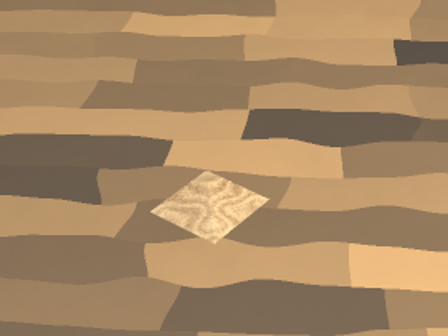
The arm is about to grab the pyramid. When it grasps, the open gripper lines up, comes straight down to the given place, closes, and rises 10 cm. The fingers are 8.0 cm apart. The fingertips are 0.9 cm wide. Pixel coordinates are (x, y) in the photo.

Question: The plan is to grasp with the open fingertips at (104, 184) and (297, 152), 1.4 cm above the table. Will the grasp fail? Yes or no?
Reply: Yes
